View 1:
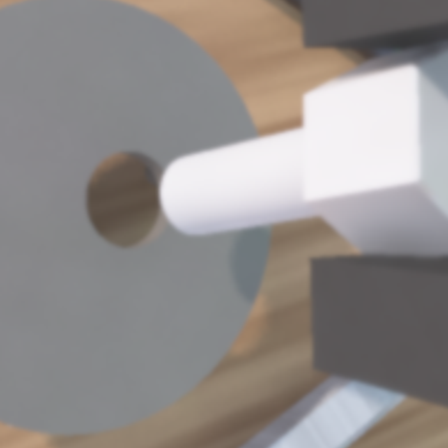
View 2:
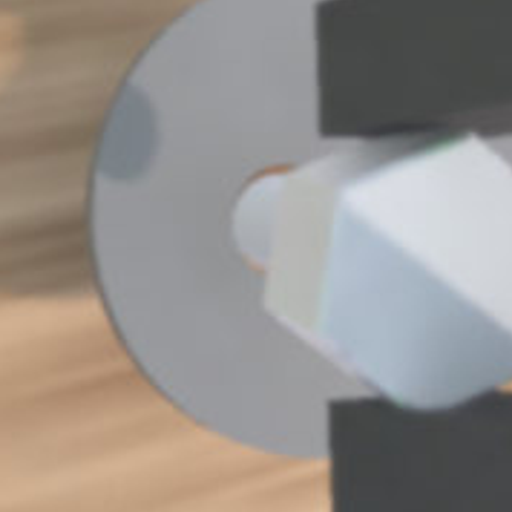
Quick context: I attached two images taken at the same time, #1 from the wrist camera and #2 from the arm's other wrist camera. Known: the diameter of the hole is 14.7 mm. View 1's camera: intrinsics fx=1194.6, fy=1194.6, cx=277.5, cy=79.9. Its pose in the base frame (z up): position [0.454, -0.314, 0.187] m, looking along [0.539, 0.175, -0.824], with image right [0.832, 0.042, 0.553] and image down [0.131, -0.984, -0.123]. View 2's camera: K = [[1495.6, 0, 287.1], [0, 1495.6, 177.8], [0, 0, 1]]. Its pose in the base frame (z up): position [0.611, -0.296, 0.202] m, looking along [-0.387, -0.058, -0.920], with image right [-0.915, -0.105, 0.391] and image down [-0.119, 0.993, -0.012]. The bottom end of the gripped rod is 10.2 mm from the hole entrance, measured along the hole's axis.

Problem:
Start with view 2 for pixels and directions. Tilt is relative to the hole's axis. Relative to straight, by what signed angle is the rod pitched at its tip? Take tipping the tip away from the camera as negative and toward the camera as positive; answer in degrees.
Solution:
-7°

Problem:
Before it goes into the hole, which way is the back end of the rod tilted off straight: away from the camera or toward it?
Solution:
The back end is tilted 7° toward the camera.

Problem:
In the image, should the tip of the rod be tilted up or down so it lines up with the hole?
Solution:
down

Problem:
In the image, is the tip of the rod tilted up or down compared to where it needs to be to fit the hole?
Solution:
up

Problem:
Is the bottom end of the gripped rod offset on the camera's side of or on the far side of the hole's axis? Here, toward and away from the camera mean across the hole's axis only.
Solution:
Camera's side

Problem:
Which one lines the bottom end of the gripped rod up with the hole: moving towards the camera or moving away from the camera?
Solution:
Away

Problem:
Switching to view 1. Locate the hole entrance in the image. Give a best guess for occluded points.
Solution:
(130, 199)

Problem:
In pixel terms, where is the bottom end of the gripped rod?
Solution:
(193, 195)

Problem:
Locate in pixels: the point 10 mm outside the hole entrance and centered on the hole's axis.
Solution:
(161, 196)

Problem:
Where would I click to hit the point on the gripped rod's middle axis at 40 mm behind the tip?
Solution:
(387, 156)

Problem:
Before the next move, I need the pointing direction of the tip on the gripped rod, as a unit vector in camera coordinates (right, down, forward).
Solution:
[-0.64, 0.19, 0.74]

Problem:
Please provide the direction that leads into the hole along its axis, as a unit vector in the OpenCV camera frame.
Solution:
[-0.55, 0.12, 0.82]

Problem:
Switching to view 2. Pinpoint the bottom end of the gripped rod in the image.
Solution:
(278, 221)

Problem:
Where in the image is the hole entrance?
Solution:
(285, 220)

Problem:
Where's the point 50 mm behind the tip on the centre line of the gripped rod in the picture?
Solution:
(427, 270)

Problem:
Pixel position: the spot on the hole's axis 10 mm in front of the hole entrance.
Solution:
(316, 221)

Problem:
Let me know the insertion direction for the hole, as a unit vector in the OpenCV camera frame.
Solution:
[-0.39, 0.01, 0.92]

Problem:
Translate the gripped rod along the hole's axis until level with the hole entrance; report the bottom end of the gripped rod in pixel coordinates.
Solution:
(247, 220)

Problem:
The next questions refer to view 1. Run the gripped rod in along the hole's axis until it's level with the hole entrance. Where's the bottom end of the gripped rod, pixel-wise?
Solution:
(160, 198)

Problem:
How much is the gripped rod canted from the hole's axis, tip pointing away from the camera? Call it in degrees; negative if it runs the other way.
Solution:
-7
